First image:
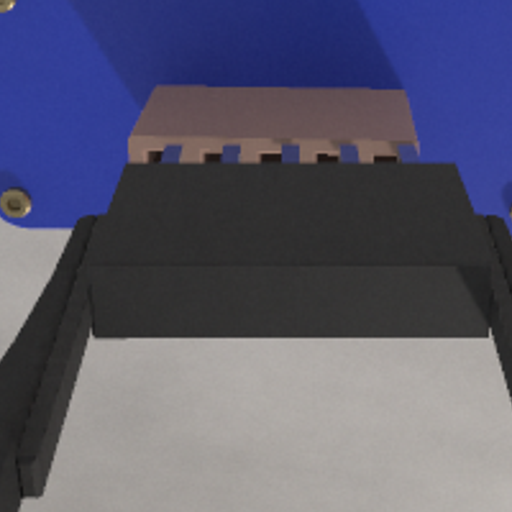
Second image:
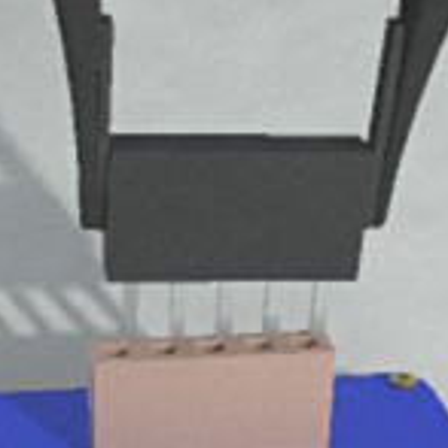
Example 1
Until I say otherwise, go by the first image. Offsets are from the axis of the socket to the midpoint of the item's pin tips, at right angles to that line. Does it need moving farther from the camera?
Yes.
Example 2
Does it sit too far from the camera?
No.
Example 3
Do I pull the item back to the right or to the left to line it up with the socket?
left
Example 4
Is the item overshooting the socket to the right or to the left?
right
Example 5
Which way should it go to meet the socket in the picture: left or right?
Left
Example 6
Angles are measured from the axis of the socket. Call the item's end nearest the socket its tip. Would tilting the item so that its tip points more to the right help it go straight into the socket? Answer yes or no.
yes
